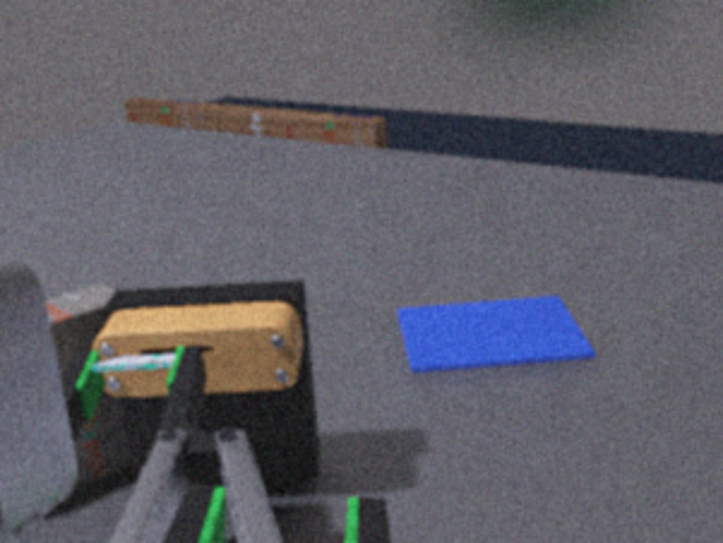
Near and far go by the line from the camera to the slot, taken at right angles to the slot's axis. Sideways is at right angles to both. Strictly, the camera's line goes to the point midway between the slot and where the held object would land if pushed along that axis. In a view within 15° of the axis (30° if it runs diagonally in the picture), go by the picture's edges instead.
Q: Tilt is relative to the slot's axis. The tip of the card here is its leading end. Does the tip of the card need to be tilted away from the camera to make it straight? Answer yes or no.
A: no
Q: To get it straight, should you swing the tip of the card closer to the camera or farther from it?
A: closer
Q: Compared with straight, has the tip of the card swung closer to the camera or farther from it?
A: farther
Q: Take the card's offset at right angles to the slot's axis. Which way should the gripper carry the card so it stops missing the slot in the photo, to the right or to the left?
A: It should carry it to the right.
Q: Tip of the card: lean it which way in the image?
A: Left
